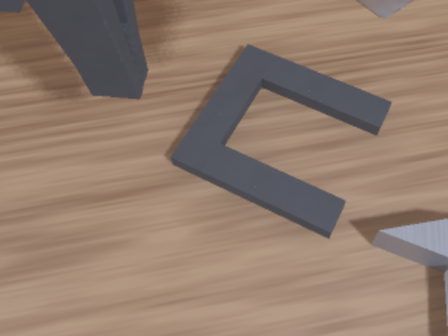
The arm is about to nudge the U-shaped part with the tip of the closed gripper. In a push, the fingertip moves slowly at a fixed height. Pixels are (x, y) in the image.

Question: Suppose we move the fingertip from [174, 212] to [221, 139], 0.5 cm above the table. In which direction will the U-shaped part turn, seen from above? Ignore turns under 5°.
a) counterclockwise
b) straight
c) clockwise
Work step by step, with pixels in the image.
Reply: In the image, it goes mostly up.
The center of mass is at [272, 127].
The push's line passes left of the center of mass.
Pushing up, left of the center of mass, turns it clockwise.
Answer: c
